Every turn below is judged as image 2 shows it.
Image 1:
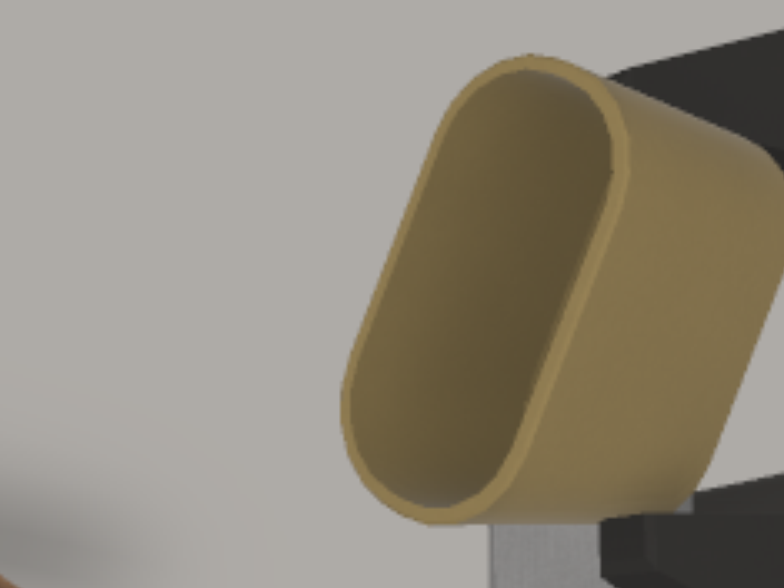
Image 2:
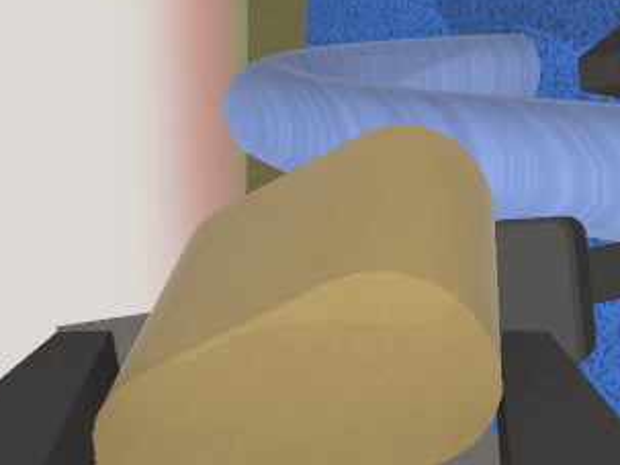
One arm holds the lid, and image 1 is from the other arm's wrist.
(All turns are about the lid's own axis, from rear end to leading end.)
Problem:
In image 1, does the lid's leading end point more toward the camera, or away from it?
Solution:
Toward

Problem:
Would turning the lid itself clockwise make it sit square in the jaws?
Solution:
Yes
